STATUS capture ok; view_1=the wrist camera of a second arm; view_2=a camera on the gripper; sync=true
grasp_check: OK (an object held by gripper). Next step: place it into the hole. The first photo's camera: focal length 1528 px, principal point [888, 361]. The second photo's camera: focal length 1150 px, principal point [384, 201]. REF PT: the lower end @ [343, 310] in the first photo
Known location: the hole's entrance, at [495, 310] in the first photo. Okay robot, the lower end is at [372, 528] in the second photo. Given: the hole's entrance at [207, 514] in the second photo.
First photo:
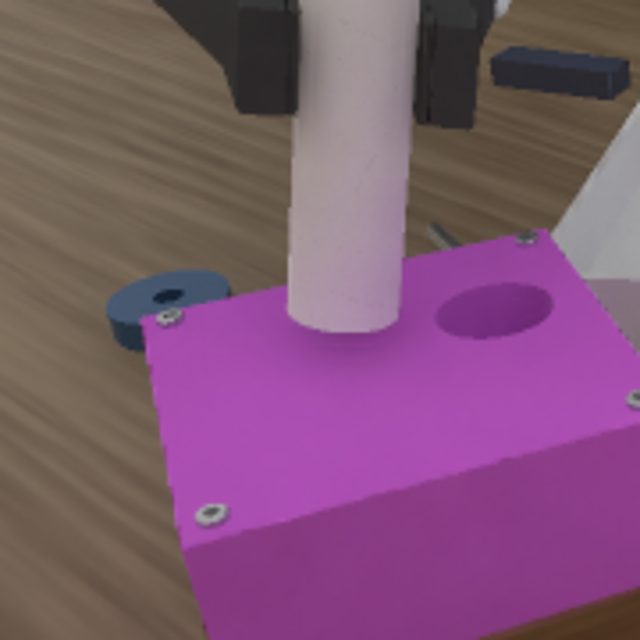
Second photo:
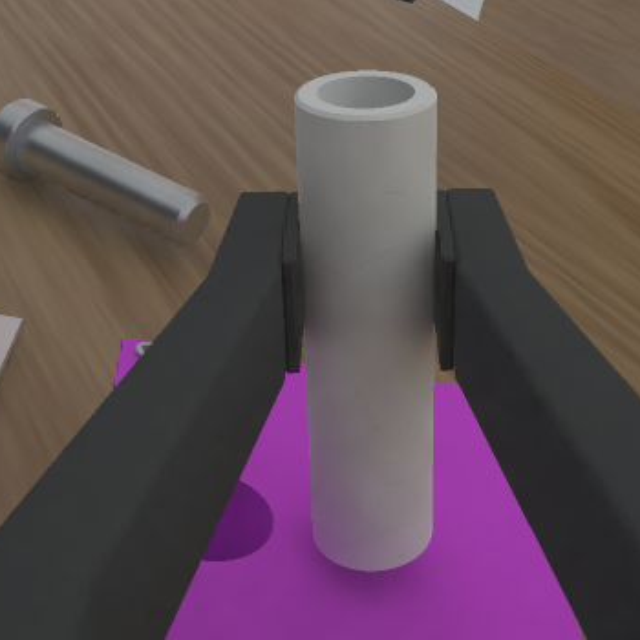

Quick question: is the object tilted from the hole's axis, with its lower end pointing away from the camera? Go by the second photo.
Yes

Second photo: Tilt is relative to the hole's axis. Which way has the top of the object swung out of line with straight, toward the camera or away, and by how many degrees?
Toward the camera, 3°

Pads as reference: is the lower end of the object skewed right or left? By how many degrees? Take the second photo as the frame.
0°

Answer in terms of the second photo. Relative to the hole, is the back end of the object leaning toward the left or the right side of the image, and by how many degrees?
Toward the left side, 14 degrees

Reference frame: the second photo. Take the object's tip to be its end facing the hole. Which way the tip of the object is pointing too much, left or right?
It points too much to the right.
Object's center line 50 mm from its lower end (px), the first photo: [356, 57]
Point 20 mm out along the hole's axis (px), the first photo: [479, 218]
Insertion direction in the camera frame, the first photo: [0.02, 0.86, 0.51]
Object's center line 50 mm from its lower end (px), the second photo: [368, 271]
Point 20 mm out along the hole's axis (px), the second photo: [228, 418]
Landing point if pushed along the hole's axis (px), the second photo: [366, 551]
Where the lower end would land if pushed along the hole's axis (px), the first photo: [348, 332]

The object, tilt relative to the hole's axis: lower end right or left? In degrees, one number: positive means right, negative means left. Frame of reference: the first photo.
-14
